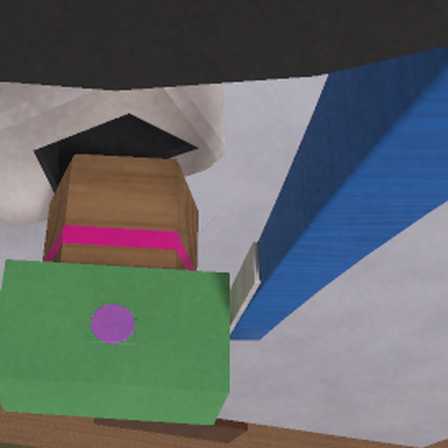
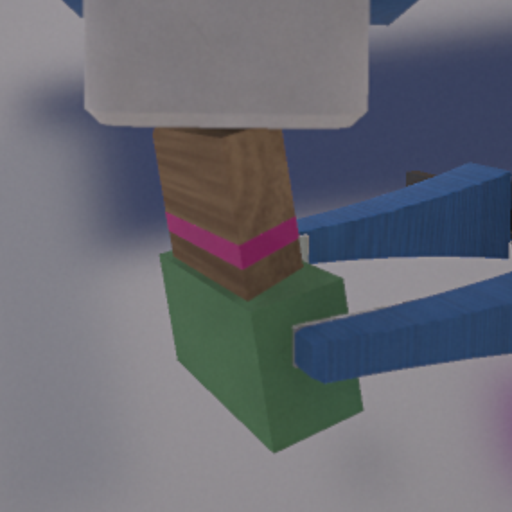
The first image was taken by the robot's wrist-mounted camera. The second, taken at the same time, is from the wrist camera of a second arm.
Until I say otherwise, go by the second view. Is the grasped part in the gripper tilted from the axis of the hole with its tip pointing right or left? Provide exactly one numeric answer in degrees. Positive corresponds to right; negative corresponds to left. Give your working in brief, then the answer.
Tip at [217, 124]
30 mm back along its center line: [243, 283]
If it were straight, that would be at [217, 285]
The difference has a component of 26.1 px right
At about 5.4 px/mm, that's 26.1 / 5.4 = 4.8 mm
Its back end leans asin(4.8 / 30) = 9° that way, so its tip points left
Answer: -9

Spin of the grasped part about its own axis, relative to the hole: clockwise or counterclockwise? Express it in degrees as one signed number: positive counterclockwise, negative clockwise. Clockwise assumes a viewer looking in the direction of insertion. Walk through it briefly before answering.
Across its tip, its midline runs from [183, 132] to [250, 117]
Matched to the hole, that would run from [181, 129] to [254, 119]
So it's rolled about 31° clockwise
Answer: -31

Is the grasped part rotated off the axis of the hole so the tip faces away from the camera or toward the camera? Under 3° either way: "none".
none

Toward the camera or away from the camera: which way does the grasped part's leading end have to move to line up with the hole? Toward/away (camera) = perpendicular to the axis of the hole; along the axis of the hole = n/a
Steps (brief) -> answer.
The second view: tip at [217, 124], hole at [240, 101]
The first view: tip at [125, 179], hole at [102, 154]
Let g be the gap along the axis, d the offset away from the second view's camera, and s the offset to the right in the second view
s ≈ -4.0 mm
In the second view it looks 4.2 mm out along the axis: 1.0 g - 0.09 d = 4.2
In the first view it looks 4.9 mm across the axis (right is positive): 0.89 d - 0.47 s = 4.9
Solving: g = 4.5 mm, d = 3.4 mm
Answer: toward
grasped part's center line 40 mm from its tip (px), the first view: [111, 354]
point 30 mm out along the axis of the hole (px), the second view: [239, 267]
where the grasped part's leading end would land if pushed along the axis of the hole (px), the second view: [217, 99]
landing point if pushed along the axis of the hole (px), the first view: [125, 160]

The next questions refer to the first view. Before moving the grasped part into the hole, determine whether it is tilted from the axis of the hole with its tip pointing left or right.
right

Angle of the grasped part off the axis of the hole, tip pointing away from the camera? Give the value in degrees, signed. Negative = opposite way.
9

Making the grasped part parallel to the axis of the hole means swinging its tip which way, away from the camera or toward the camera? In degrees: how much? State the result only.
toward, 9°
